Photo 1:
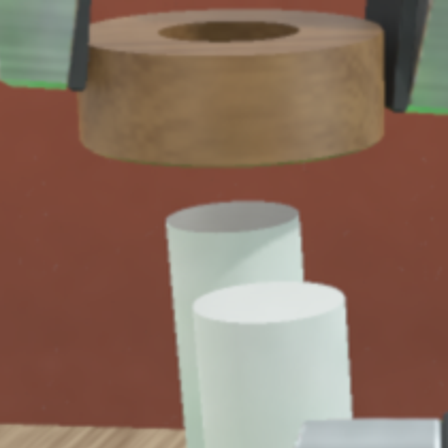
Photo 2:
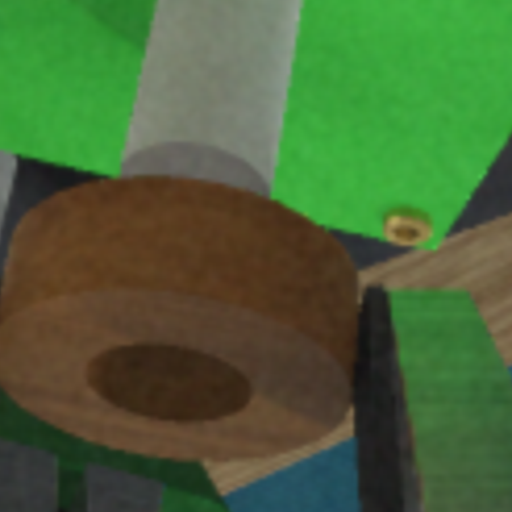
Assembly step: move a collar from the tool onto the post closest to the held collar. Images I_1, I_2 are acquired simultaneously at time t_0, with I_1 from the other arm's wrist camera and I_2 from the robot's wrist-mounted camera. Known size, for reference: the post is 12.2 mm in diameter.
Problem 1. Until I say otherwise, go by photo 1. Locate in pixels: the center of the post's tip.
(232, 216)
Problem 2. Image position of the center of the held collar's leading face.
(233, 137)
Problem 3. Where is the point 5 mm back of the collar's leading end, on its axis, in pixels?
(231, 81)
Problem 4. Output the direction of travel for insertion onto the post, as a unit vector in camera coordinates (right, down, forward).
[0.03, 0.92, 0.38]
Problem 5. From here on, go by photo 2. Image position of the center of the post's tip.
(194, 189)
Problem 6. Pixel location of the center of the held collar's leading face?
(184, 277)
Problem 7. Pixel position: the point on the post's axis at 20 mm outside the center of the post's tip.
(152, 412)
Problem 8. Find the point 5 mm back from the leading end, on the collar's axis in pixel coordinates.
(176, 332)
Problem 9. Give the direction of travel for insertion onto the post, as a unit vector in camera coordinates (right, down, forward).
[0.16, -0.88, 0.44]
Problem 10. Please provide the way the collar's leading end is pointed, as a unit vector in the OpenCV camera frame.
[0.13, -0.89, 0.44]
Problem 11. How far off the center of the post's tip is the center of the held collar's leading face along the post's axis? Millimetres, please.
8 mm
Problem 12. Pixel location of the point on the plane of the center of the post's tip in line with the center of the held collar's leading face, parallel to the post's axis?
(199, 198)
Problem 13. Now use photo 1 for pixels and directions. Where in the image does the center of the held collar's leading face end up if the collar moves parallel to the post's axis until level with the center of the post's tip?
(239, 218)
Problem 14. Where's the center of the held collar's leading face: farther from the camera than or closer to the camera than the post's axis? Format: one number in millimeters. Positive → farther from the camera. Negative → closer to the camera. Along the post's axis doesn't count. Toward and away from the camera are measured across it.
-1
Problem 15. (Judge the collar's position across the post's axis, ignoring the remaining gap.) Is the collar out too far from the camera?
No
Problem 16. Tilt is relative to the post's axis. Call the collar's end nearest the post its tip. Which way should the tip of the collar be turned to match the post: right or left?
Right
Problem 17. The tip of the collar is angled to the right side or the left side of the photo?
It is angled to the left side.
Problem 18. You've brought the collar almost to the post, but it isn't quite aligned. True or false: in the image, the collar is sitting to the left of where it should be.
False
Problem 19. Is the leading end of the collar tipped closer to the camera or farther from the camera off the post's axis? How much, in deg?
0 degrees
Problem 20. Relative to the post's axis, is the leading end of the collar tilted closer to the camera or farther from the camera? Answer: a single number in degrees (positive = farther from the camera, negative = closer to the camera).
0
